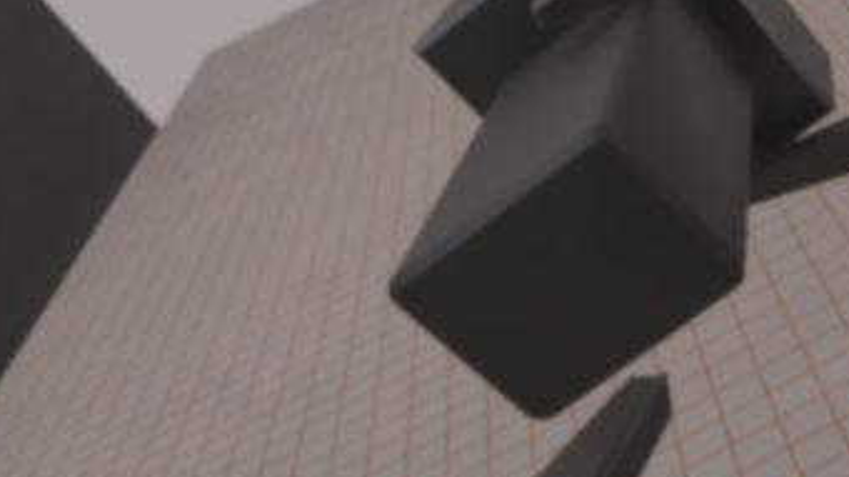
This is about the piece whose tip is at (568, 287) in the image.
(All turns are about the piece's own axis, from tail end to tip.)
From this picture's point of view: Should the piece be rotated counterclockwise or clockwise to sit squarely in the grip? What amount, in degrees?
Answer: Clockwise, 20 degrees

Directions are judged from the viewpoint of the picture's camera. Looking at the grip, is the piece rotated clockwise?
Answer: No

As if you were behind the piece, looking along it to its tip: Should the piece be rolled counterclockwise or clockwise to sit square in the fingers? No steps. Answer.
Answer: Counterclockwise

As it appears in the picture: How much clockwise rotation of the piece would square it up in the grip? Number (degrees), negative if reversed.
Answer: +20
